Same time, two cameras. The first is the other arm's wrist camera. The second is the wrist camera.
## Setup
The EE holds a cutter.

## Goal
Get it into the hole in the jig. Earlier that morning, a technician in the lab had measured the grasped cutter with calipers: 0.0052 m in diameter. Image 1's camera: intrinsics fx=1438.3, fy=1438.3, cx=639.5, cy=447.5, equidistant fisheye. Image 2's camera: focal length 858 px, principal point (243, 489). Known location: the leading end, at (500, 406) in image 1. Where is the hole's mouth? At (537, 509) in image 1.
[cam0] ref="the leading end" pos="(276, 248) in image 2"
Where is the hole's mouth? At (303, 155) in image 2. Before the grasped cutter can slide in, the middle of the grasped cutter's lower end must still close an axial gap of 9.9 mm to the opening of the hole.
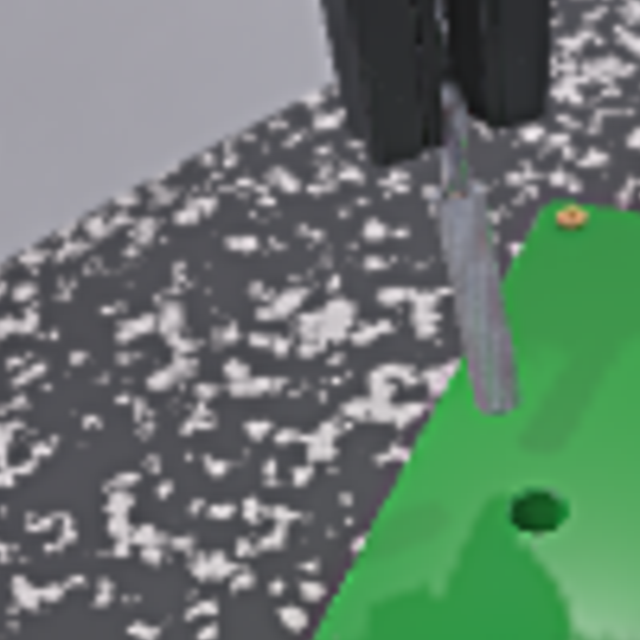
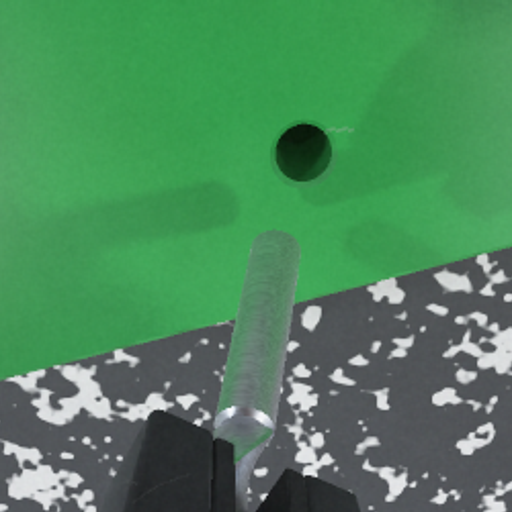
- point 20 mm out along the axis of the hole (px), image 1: (528, 372)
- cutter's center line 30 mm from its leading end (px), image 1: (449, 143)
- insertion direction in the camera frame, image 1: [-0.01, 0.71, 0.70]
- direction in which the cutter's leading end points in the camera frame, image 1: [0.13, 0.85, 0.51]
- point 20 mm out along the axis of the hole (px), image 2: (316, 226)
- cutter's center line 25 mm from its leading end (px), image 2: (244, 427)
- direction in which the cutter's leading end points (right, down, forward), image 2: [0.13, -0.79, 0.60]
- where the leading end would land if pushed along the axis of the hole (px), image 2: (273, 212)
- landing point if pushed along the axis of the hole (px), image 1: (505, 470)

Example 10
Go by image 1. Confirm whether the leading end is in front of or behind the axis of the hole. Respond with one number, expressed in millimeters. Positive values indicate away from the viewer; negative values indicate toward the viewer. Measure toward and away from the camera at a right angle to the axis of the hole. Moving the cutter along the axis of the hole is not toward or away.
6.3

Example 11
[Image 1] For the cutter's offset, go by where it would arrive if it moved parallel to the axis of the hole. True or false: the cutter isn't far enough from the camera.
False

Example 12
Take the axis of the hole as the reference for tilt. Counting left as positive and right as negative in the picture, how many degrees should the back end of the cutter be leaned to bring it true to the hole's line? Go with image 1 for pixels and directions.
-6°

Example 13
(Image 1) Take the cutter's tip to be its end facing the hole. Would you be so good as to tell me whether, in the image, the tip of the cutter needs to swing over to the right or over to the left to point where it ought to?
It needs to swing 6° over to the left.

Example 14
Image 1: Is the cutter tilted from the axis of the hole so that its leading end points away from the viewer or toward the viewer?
toward

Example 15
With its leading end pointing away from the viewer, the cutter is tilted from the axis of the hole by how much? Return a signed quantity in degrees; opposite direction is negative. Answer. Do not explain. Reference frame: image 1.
-14
